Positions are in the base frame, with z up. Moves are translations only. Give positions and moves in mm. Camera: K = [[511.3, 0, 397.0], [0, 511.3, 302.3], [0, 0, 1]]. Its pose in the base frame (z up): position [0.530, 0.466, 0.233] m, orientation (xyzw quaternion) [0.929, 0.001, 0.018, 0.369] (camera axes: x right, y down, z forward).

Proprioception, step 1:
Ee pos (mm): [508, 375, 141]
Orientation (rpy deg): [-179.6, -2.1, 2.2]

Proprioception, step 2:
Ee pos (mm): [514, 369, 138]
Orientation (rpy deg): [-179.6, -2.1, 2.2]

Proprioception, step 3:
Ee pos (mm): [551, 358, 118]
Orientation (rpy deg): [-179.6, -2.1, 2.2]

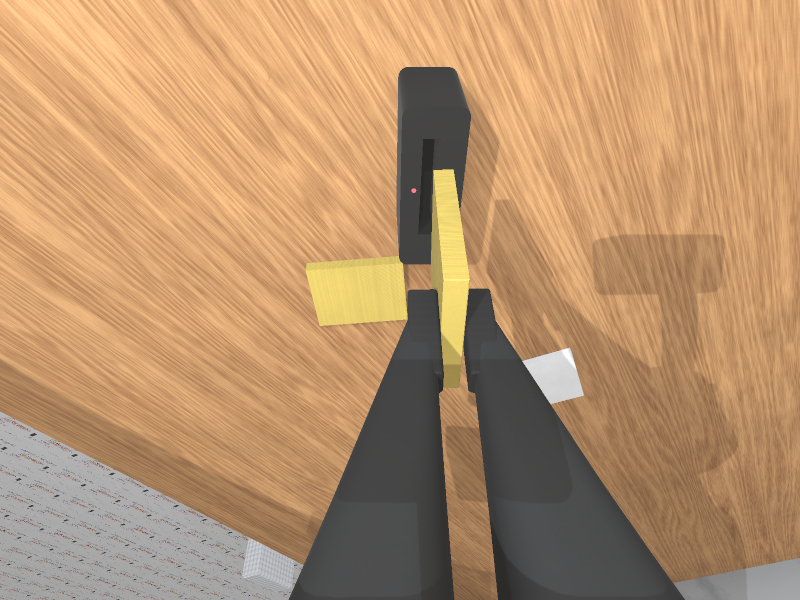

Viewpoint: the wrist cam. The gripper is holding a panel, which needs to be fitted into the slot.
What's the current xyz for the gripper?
[551, 358, 118]

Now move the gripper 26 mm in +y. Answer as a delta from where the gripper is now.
[0, 26, 0]

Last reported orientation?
[-179.6, -2.1, 2.2]

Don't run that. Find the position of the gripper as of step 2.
[514, 369, 138]
